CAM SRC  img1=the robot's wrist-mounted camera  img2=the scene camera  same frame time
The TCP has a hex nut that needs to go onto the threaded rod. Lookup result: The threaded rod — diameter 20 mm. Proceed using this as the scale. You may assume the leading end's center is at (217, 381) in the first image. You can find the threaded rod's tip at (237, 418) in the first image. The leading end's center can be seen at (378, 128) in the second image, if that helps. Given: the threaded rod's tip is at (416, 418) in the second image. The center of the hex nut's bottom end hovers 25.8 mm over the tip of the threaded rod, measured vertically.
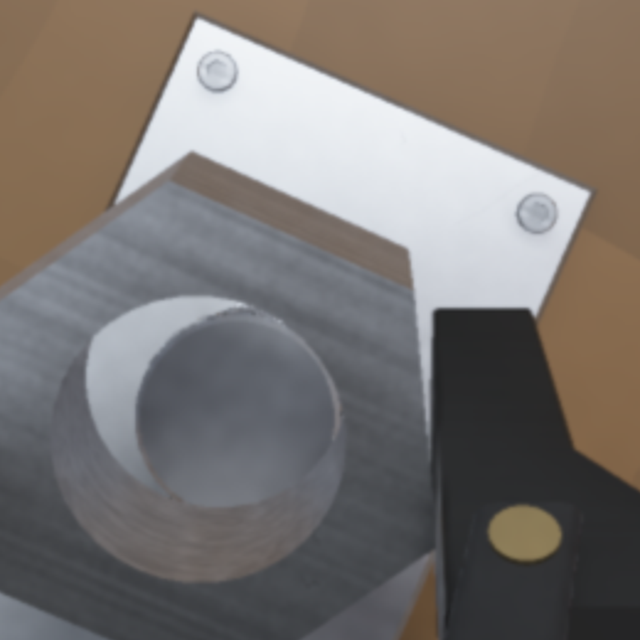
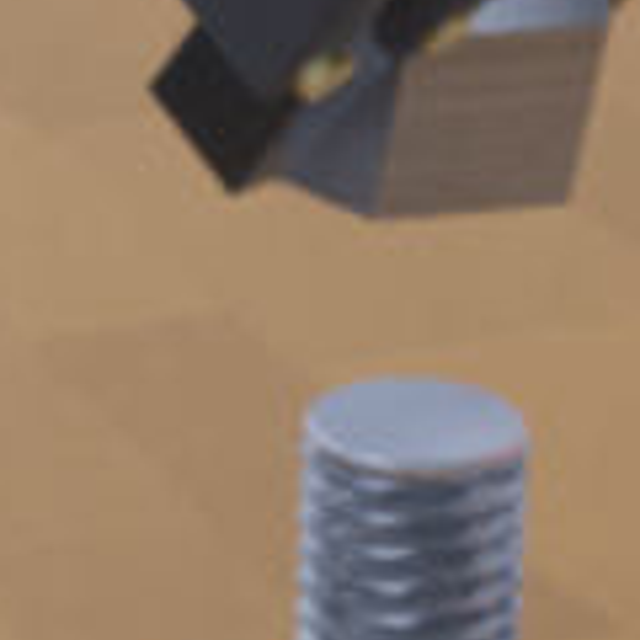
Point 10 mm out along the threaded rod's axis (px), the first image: (229, 428)
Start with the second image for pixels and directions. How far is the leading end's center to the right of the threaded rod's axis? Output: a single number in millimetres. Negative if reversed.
-4.2
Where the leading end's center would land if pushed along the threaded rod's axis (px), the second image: (368, 401)
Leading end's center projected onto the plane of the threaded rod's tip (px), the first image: (239, 361)
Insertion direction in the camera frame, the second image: [0.04, 0.94, 0.34]
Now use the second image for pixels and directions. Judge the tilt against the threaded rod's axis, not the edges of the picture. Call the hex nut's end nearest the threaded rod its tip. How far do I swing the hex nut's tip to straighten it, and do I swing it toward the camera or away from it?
6.0°, toward the camera
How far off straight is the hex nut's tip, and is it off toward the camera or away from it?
6.0°, away from the camera
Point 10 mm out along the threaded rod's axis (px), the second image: (420, 313)
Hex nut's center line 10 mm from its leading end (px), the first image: (206, 414)
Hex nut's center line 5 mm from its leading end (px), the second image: (388, 76)
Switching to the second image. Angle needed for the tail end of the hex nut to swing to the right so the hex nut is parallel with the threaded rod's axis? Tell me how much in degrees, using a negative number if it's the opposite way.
-8.3
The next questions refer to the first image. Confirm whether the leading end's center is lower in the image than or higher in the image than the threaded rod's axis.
Higher
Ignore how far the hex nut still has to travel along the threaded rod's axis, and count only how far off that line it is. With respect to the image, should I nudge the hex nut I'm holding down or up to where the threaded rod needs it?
down
